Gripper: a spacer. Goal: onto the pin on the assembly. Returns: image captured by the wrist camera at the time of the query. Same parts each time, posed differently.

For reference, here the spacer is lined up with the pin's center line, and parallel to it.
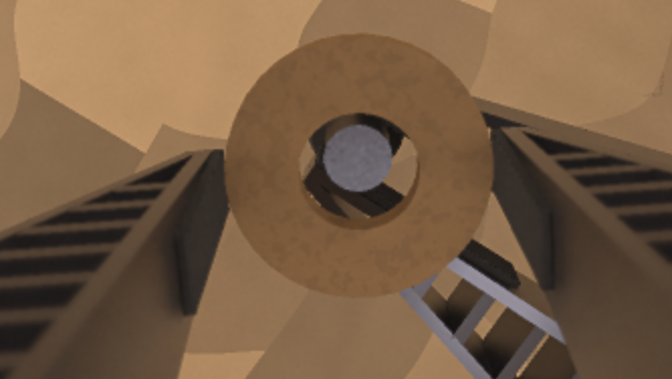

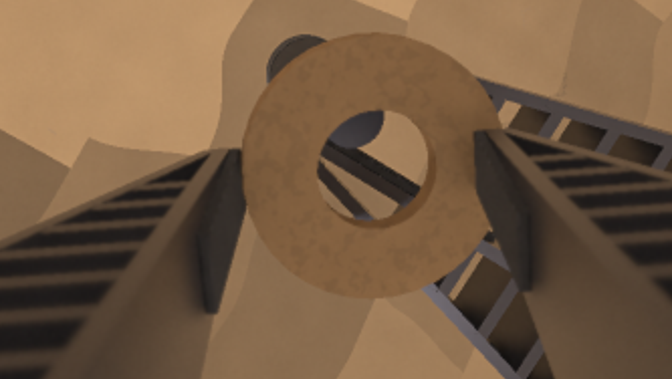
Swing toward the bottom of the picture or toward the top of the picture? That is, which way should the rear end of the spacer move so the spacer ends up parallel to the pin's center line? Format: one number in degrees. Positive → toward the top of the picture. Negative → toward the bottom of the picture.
0

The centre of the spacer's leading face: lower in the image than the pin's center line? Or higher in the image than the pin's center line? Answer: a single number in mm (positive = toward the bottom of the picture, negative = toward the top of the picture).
+5

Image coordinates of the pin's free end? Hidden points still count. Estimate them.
[352, 116]

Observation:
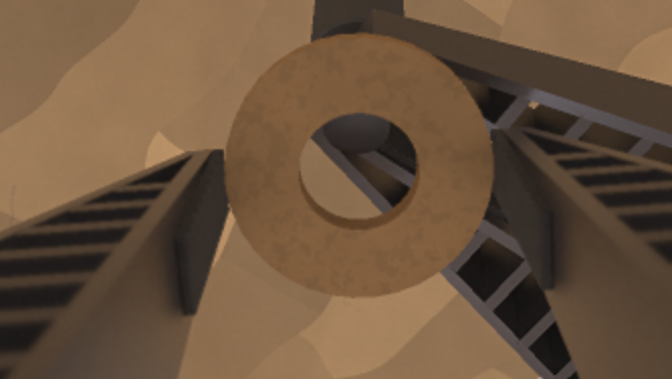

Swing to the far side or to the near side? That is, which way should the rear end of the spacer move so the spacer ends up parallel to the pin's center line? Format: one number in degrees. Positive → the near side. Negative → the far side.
-19

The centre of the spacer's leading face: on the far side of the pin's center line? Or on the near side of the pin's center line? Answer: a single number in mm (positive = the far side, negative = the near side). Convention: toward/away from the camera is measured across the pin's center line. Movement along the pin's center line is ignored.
+2

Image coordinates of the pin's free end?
[356, 126]

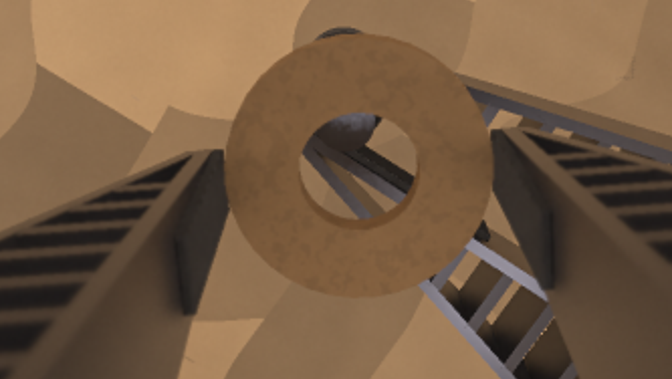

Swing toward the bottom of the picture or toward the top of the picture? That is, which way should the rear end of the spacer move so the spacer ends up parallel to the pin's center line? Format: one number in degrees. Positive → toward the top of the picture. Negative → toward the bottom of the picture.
0

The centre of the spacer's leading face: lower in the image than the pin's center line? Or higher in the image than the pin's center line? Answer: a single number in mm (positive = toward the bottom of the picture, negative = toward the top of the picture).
0

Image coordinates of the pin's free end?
[345, 122]

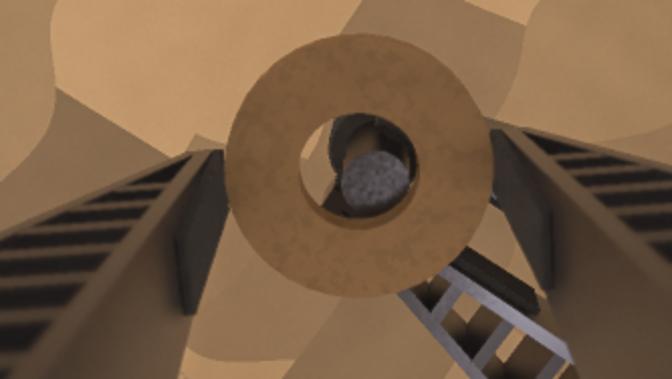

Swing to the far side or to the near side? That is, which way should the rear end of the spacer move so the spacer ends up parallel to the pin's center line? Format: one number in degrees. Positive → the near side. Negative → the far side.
0

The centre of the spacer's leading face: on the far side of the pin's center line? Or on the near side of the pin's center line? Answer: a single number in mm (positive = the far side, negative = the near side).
-4

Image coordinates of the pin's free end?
[375, 184]

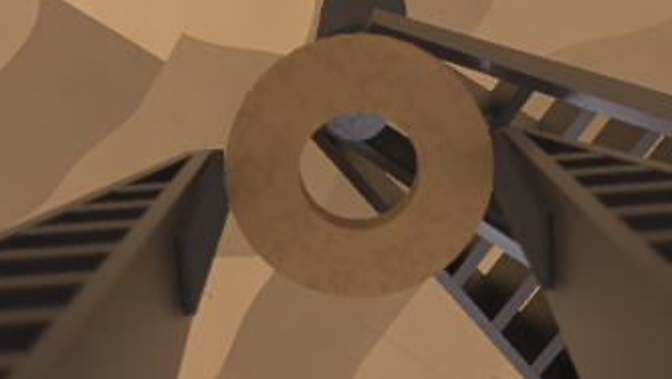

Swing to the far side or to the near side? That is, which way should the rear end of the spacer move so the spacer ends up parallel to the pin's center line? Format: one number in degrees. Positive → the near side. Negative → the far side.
-7

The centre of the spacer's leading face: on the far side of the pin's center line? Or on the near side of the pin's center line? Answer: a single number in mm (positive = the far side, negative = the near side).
+7

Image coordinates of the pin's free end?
[355, 108]

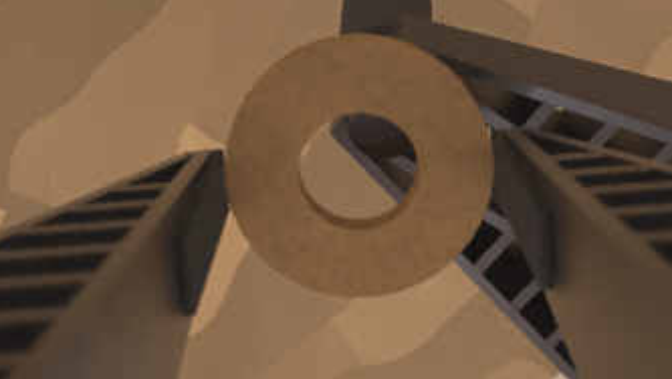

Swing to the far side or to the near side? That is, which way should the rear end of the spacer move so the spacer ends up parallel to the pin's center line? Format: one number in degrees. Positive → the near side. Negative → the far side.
-20

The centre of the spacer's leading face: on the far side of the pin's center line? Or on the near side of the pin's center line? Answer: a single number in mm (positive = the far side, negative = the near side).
+1

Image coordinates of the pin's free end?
[382, 131]

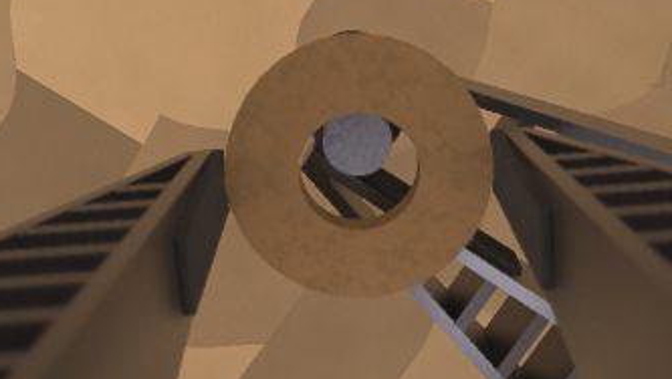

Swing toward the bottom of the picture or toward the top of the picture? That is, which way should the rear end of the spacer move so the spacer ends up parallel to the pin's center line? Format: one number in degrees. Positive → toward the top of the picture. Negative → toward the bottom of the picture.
0

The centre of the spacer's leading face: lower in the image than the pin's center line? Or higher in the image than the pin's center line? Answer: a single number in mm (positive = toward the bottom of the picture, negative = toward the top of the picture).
+3

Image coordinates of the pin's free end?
[357, 142]
